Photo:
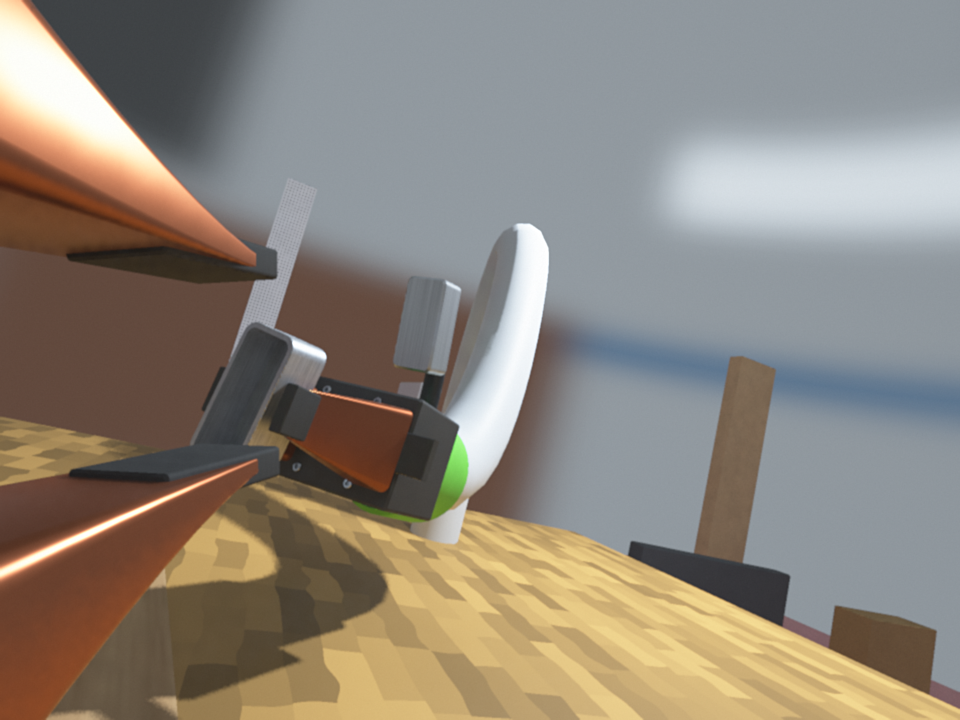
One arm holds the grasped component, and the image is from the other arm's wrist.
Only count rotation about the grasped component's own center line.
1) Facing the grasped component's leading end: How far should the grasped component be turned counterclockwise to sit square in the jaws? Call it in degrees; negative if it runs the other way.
10
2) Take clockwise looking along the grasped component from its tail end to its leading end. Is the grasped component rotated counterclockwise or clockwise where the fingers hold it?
Counterclockwise
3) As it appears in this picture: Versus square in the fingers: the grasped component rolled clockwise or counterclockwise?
Clockwise
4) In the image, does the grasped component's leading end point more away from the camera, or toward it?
Toward
